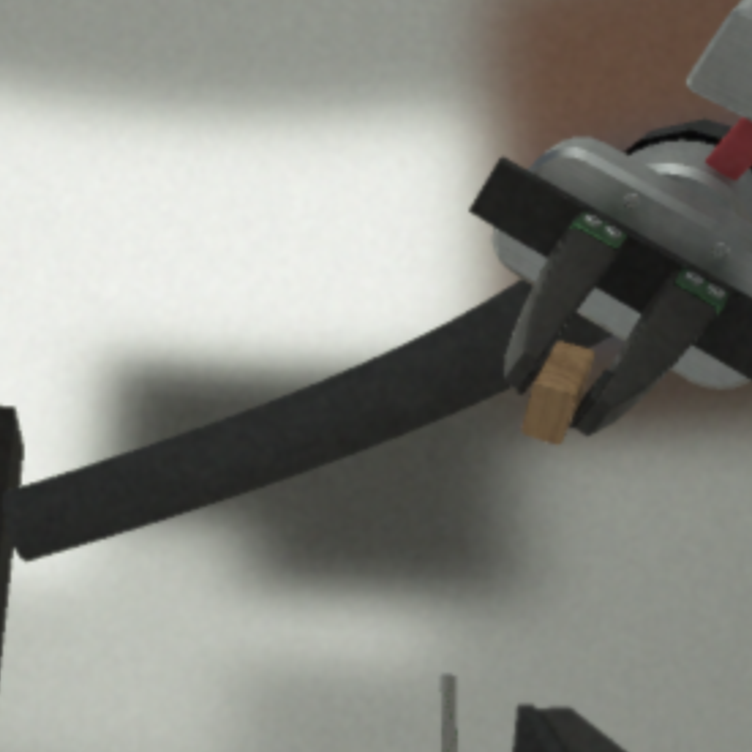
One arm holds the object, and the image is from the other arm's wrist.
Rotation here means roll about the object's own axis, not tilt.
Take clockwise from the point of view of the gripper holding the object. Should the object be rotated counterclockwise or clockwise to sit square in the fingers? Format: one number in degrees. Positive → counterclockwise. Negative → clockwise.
18

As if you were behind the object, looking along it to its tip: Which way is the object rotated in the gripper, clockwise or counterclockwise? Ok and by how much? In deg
Clockwise, 18°
